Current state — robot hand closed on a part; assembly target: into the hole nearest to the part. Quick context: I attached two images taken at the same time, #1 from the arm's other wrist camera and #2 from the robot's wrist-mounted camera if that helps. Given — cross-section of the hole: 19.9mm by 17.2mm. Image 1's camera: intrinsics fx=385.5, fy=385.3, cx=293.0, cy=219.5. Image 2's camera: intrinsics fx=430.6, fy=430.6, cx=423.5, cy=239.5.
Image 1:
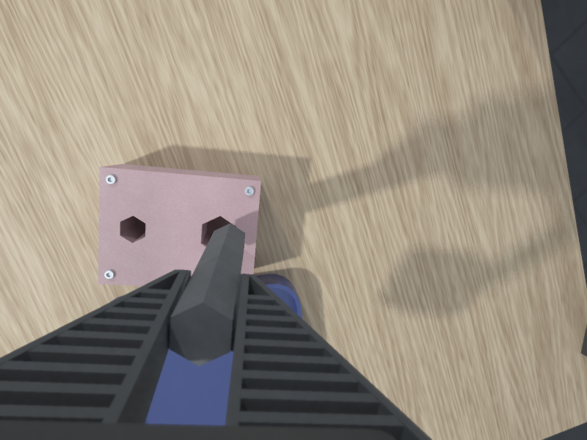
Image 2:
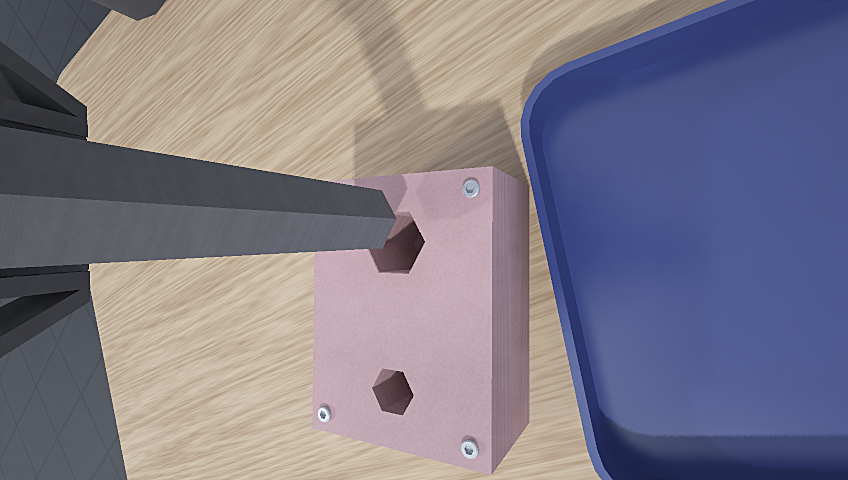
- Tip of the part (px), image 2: (368, 219)
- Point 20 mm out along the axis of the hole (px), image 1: (216, 244)

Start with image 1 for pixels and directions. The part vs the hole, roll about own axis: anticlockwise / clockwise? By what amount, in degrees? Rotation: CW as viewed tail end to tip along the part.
0°

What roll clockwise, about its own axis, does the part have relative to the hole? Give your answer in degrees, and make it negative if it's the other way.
0
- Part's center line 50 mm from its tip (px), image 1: (218, 275)
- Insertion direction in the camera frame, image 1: [-0.13, -0.18, 0.98]

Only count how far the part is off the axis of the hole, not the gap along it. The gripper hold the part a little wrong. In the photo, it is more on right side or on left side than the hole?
Right side

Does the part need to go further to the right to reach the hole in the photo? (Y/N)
N
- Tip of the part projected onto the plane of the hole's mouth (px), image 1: (230, 235)
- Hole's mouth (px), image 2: (393, 241)
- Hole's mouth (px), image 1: (219, 235)
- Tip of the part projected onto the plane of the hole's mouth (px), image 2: (392, 222)
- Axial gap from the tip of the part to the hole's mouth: 11.8 mm
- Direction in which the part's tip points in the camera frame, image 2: [0.46, -0.01, 0.89]
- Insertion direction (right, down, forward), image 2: [0.47, 0.02, 0.88]

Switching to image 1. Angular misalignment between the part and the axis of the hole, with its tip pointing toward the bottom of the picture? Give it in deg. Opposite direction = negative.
-1

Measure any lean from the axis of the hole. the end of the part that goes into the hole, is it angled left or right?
right
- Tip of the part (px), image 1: (229, 240)
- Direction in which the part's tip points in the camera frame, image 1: [-0.09, -0.20, 0.98]

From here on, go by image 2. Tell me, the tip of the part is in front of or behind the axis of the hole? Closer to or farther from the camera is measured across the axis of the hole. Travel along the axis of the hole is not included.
Behind
